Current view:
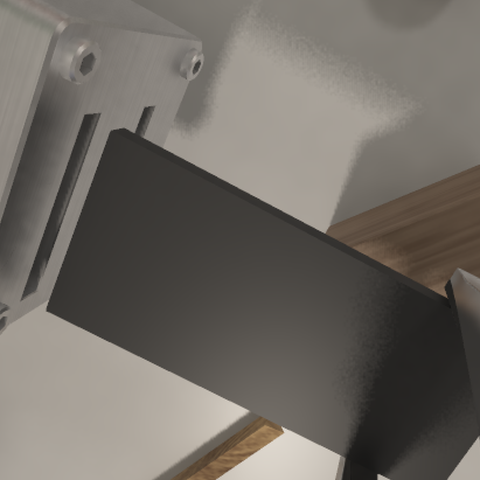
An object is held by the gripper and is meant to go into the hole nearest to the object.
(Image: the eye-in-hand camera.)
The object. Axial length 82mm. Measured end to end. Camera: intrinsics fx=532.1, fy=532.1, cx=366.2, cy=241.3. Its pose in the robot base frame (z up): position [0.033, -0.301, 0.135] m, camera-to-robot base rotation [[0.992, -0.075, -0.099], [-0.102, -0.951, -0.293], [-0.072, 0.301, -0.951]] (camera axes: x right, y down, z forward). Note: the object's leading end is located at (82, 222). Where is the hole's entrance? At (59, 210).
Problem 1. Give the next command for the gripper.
It's lined up and straight, so slide it straight in.
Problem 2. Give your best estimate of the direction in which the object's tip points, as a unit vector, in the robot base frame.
[-0.83, 0.56, 0.00]
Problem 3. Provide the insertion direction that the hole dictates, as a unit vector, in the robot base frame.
[-0.83, 0.56, 0.00]
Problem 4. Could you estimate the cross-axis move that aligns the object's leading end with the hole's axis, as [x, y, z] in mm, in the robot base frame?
[0.0, 0.0, 0.0]
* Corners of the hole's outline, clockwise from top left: (85, 115), (100, 113), (37, 290), (21, 300)
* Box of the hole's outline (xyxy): [21, 113, 100, 300]
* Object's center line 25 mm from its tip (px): (210, 287)
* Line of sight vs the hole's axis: 67 degrees
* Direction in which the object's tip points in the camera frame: [-0.88, -0.47, -0.08]
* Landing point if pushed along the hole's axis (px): (59, 210)
